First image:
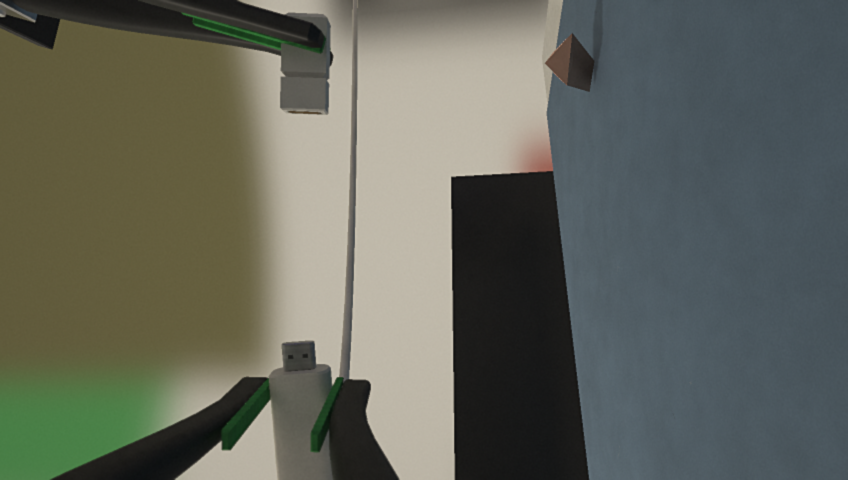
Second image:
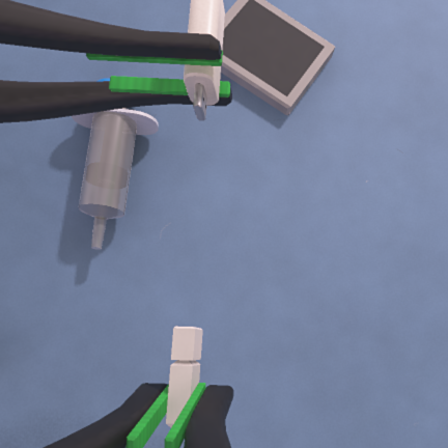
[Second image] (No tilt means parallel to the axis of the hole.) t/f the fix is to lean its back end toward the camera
true

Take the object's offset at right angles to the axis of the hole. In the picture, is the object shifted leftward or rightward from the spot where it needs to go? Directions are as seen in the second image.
It's shifted leftward.

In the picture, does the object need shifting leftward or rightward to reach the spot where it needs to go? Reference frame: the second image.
It needs shifting rightward.
